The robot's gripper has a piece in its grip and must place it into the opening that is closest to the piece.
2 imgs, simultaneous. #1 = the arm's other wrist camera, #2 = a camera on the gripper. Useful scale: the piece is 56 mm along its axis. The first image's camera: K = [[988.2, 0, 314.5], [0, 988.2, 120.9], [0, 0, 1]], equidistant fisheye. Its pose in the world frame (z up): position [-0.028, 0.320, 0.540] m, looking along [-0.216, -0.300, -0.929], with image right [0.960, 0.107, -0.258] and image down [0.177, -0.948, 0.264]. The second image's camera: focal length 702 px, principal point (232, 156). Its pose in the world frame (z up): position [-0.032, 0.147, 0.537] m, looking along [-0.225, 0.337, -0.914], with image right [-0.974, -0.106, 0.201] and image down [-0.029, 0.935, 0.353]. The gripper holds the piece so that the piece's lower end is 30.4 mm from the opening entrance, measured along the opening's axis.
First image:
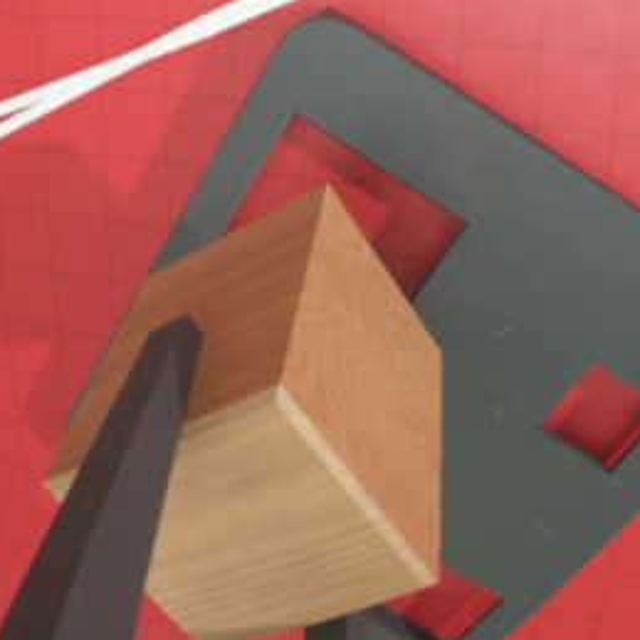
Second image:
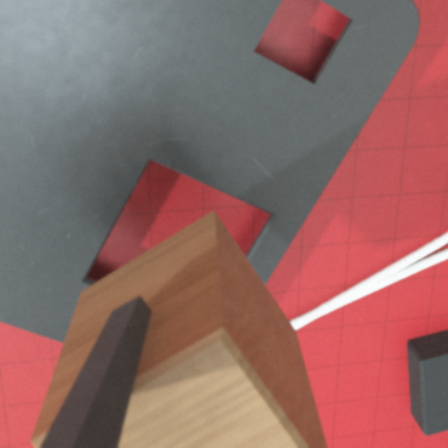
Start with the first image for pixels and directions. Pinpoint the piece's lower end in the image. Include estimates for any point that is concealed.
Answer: (293, 312)
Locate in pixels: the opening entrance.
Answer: (327, 245)
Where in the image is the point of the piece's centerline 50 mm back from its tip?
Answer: (244, 514)
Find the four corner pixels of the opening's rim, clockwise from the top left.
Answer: (292, 114), (462, 224), (360, 365), (204, 263)
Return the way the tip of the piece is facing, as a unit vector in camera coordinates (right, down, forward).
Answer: [0.11, -0.36, 0.93]
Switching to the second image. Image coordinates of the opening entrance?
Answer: (180, 247)
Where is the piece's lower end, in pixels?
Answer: (190, 309)
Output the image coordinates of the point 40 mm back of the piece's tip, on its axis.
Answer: (189, 412)
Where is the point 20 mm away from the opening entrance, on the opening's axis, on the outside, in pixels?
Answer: (191, 285)
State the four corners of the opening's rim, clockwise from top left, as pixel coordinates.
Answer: (151, 161), (273, 216), (207, 325), (85, 280)
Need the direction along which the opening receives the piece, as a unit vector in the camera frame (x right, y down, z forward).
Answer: [-0.20, -0.35, 0.91]
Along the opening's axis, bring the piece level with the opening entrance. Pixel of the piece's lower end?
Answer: (174, 249)
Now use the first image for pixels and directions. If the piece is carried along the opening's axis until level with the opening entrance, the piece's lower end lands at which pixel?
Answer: (336, 245)
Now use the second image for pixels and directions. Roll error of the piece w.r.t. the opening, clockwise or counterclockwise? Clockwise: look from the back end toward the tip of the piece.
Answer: Clockwise
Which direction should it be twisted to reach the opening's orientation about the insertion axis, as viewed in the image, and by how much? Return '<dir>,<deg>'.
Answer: counterclockwise,29
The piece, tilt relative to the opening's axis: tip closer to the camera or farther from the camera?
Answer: Farther
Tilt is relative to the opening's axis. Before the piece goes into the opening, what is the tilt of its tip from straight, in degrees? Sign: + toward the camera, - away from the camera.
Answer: -7°
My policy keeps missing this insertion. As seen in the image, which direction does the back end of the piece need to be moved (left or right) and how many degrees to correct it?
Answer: Right, 7 degrees
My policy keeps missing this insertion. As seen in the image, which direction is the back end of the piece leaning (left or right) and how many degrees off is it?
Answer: Left, 7 degrees
